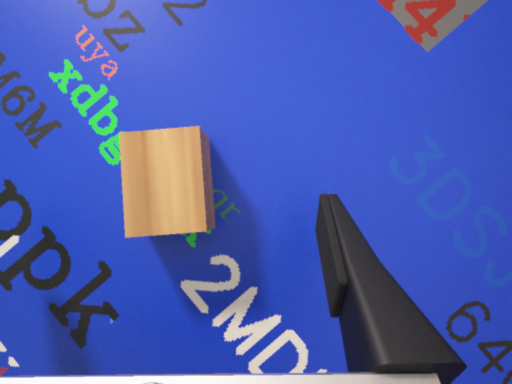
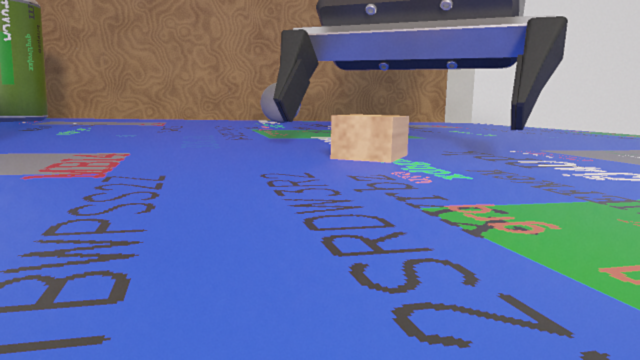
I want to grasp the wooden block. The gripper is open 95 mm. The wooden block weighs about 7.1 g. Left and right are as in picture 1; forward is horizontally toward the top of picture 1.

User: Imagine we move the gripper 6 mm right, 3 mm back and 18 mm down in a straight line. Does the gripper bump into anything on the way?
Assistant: Yes.
